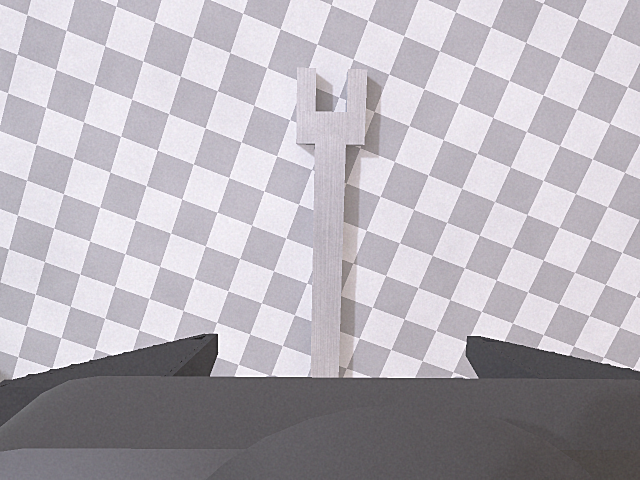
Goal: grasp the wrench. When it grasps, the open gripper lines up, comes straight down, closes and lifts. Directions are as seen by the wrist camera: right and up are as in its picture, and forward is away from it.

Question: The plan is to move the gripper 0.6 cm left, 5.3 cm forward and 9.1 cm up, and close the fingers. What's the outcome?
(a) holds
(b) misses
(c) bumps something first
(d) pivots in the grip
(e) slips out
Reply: a

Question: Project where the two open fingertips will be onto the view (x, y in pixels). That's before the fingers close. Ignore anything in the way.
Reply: (235, 108) and (409, 111)
